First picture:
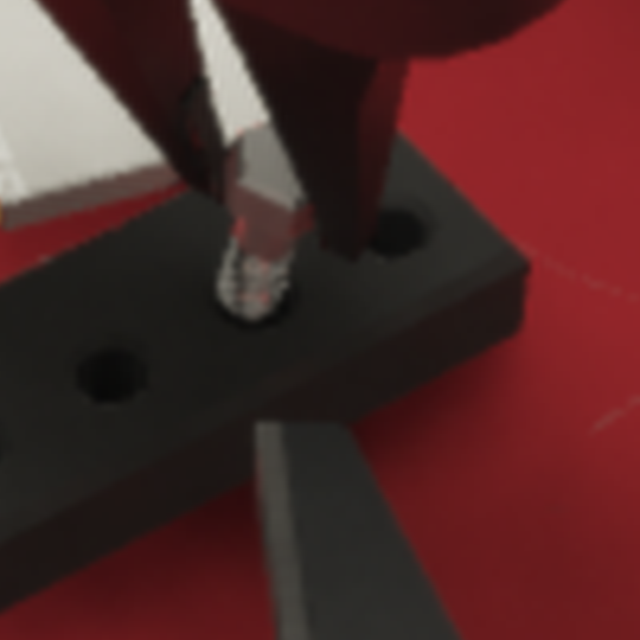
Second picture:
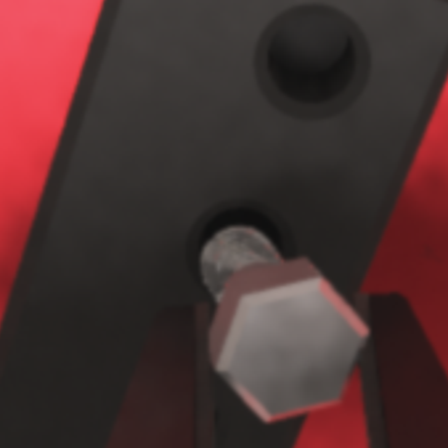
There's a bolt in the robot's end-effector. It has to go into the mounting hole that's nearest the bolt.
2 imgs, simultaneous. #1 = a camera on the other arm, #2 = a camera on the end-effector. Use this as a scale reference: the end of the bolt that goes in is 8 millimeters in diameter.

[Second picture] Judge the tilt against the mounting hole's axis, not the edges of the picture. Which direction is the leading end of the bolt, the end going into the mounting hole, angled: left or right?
left

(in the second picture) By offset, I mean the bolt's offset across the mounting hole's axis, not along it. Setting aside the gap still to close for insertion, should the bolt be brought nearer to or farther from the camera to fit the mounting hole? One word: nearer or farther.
nearer

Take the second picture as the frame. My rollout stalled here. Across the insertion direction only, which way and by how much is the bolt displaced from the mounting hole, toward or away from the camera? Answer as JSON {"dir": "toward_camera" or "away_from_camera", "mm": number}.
{"dir": "away_from_camera", "mm": 0.8}

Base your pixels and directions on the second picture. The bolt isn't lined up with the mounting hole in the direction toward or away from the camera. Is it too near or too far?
Too far

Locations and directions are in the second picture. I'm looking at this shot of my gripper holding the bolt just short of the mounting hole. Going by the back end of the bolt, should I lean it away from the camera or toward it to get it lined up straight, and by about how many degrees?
Away from the camera, 2.1°

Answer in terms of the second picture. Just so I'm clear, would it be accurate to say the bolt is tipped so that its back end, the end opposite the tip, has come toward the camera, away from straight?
Yes

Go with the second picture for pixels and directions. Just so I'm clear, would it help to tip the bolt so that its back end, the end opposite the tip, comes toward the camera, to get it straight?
No
